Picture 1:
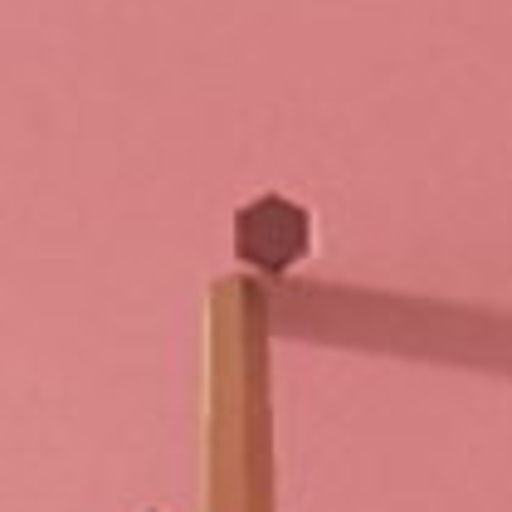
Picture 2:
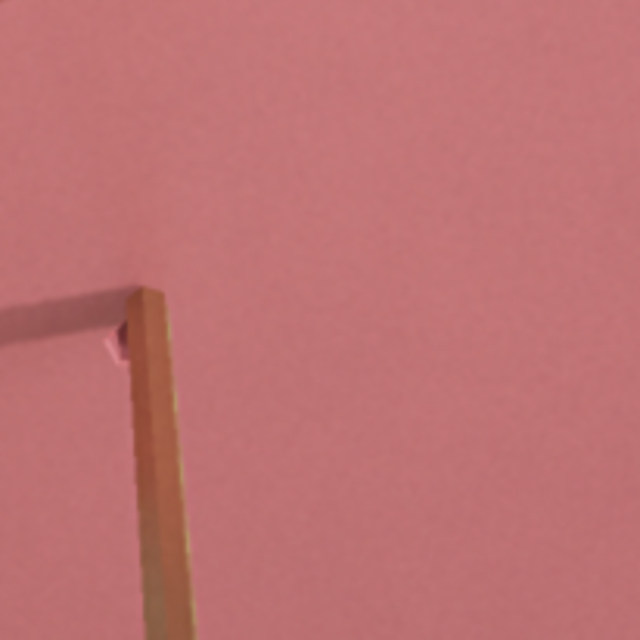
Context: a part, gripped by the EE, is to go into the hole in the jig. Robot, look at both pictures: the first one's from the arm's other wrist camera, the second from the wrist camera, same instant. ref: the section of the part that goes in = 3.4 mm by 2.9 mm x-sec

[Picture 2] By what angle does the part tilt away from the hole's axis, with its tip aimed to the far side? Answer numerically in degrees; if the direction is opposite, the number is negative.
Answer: 6
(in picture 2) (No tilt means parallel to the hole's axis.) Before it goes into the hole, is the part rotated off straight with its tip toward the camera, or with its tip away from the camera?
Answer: It's rotated with its tip away from the camera.
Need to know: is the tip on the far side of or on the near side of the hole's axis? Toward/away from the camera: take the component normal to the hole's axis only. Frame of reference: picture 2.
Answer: near side
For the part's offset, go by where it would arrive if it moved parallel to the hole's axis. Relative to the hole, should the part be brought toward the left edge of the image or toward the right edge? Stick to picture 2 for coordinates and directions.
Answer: It should be brought toward the left edge.
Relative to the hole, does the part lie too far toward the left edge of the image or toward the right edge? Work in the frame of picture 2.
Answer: It lies too far toward the right edge.
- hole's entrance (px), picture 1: (276, 235)
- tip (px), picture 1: (235, 300)
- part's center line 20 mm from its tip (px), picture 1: (237, 412)
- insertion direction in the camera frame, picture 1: [0.10, -0.18, 0.98]
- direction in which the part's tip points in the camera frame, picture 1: [0.12, -0.29, 0.95]
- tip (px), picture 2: (147, 304)
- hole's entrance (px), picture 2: (136, 344)
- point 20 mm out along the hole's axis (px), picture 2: (152, 535)
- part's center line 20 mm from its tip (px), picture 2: (158, 465)
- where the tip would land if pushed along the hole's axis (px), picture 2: (146, 301)
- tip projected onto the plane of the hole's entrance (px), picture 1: (235, 299)
